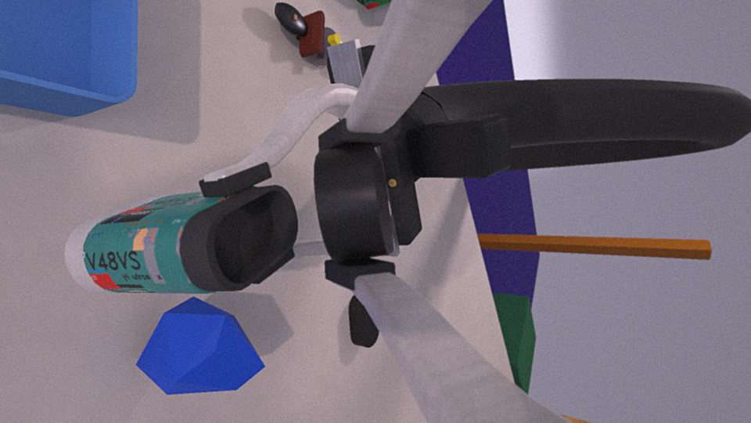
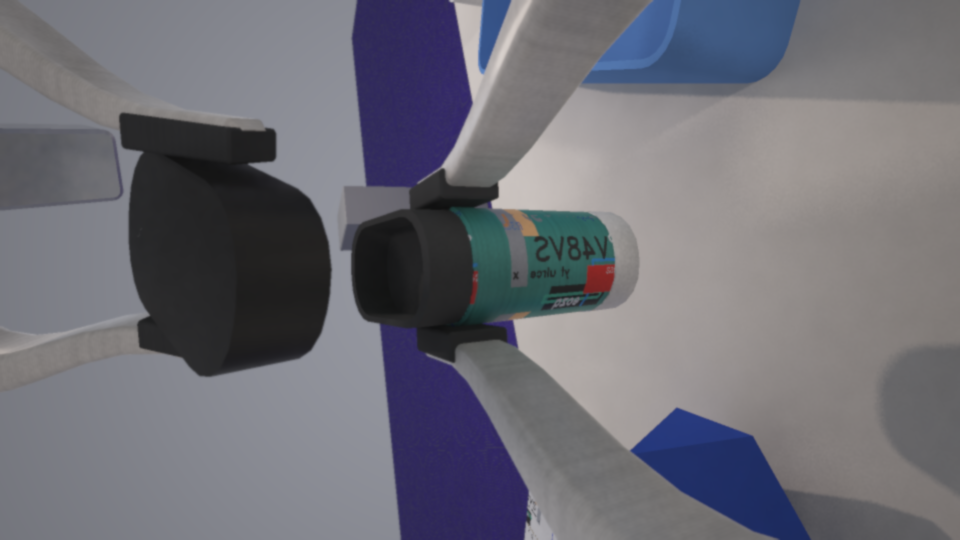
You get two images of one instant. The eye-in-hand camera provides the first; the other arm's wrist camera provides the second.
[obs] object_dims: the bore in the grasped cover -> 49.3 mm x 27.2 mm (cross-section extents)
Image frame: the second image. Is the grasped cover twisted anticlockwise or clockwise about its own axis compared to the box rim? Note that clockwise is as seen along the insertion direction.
Clockwise

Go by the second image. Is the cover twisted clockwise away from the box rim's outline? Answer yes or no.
Yes

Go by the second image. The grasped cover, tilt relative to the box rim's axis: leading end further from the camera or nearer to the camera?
Further

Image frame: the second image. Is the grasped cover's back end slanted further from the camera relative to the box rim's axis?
No

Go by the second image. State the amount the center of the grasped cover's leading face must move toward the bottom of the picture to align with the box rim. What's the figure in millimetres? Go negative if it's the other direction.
5

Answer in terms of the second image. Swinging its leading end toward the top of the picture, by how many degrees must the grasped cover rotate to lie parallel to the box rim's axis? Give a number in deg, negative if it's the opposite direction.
-0.6

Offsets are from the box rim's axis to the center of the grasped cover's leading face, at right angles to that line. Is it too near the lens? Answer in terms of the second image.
Yes

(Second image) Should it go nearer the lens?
No

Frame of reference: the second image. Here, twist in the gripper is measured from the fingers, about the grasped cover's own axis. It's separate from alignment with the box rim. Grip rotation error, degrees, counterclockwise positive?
-3.6°

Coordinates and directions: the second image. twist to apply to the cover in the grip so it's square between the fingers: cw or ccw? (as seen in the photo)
ccw

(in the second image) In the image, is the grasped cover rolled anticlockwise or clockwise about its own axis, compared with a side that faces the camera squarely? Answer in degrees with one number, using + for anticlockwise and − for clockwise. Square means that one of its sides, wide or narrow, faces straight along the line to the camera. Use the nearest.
-19.2
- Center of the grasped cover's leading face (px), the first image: (337, 209)
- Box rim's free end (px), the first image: (260, 233)
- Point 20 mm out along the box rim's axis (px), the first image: (311, 230)
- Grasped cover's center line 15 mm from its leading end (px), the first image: (383, 202)
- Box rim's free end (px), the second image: (383, 270)
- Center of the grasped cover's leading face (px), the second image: (257, 251)
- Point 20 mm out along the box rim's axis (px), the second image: (296, 274)
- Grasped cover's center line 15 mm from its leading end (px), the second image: (172, 253)
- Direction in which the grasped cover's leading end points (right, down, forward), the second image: [0.66, -0.04, 0.75]
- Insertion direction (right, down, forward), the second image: [0.84, -0.04, 0.54]
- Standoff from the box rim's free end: 28 mm
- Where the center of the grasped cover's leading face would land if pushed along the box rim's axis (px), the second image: (390, 249)
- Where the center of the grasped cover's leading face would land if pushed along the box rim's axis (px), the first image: (264, 215)
